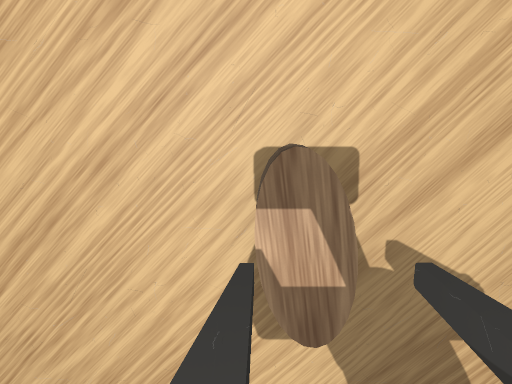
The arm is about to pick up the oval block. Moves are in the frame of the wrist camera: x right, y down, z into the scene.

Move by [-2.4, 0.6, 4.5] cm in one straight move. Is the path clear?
No
